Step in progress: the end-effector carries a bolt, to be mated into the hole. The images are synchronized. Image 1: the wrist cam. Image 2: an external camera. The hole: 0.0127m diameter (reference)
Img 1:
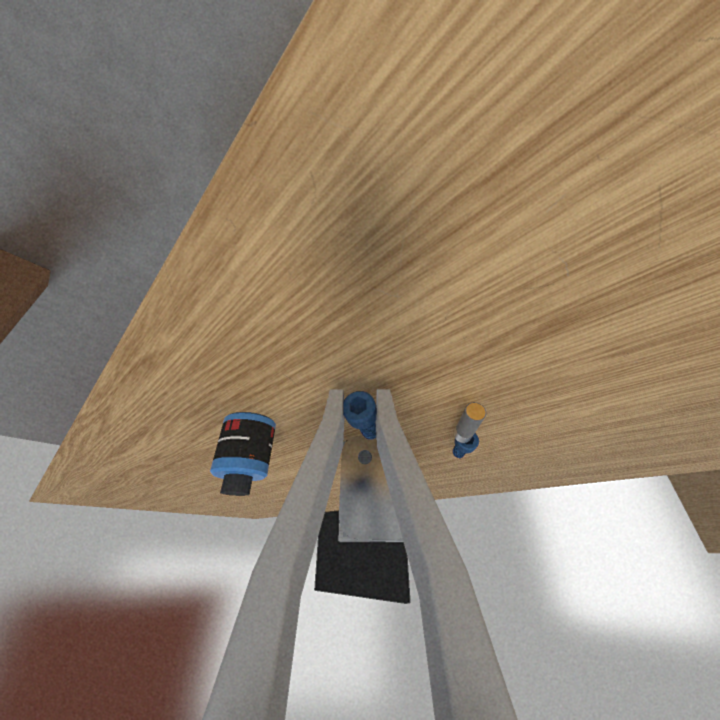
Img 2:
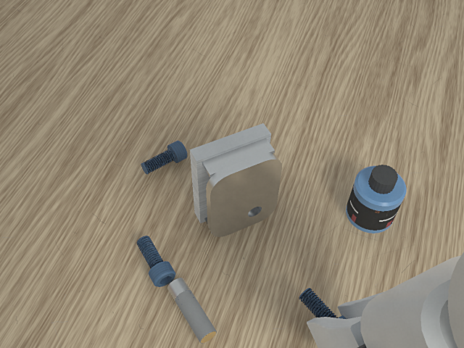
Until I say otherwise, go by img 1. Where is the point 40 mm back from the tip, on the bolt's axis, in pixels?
[358, 406]
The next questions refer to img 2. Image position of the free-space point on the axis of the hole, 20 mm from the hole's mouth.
[266, 230]
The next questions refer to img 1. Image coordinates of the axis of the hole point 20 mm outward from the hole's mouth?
[365, 450]
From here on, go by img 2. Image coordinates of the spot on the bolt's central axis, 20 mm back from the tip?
[323, 313]
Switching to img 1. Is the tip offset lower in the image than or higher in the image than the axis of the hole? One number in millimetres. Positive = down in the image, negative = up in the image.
4.5
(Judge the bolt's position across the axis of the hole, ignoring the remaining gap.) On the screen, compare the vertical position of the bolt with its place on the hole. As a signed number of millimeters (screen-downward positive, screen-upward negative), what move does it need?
-4.5 mm
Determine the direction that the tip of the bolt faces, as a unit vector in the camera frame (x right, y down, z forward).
[0.20, 0.53, 0.82]
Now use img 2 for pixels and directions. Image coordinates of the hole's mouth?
[254, 211]
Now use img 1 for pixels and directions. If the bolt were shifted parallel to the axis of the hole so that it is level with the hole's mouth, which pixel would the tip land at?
[367, 462]
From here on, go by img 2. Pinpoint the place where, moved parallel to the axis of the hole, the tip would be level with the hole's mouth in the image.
[252, 209]
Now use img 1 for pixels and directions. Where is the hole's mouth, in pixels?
[365, 457]
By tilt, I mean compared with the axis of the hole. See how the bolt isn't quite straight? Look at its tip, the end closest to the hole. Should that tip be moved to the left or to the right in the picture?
Left
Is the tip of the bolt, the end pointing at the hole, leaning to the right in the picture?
Yes
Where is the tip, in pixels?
[370, 431]
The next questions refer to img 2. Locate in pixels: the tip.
[304, 293]
